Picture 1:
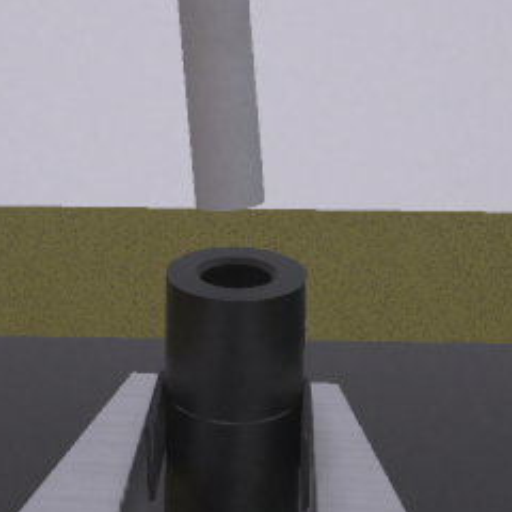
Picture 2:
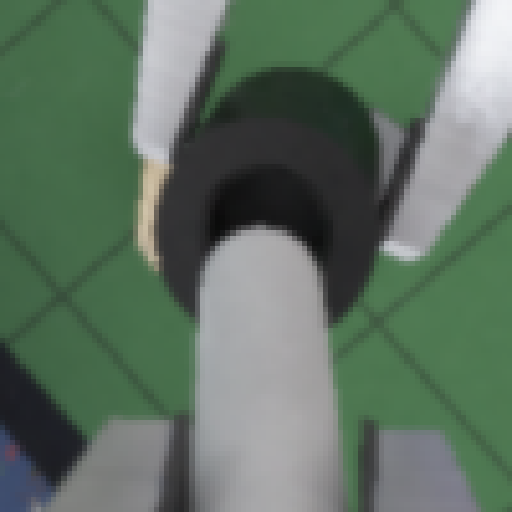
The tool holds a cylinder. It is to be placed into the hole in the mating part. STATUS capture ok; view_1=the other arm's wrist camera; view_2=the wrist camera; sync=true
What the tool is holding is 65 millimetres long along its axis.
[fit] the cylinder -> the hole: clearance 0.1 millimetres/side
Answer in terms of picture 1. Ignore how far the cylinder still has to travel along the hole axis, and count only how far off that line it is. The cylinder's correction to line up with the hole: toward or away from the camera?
Toward

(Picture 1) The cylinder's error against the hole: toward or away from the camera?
Away

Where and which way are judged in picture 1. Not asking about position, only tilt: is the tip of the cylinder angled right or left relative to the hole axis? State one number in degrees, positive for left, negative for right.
-5.8

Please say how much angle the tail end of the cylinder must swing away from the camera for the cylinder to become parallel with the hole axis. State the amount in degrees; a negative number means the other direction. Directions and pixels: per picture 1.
-4.5

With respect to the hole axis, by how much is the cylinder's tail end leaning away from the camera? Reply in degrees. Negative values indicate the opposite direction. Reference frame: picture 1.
4.5

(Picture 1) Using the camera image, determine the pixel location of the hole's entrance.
(236, 271)

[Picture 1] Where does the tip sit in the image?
(230, 202)

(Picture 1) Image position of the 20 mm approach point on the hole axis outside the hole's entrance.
(239, 146)

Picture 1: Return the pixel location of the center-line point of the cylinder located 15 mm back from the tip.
(222, 107)

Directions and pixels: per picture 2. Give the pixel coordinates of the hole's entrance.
(264, 232)

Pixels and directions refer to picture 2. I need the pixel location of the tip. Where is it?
(260, 287)

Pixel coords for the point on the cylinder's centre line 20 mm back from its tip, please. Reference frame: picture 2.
(263, 362)

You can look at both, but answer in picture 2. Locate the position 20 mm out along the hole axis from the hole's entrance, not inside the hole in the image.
(251, 272)

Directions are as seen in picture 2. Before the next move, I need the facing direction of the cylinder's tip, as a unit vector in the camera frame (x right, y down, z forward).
[0.01, -0.03, 1.00]

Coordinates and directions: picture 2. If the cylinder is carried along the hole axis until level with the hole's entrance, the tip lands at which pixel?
(267, 266)

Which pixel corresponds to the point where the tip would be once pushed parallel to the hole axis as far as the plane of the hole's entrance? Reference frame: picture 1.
(229, 264)
